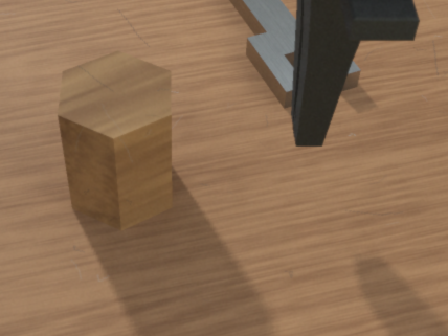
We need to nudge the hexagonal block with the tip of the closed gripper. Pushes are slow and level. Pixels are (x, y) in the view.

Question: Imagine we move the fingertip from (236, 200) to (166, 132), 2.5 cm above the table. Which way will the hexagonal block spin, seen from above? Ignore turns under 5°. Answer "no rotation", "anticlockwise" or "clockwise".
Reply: anticlockwise
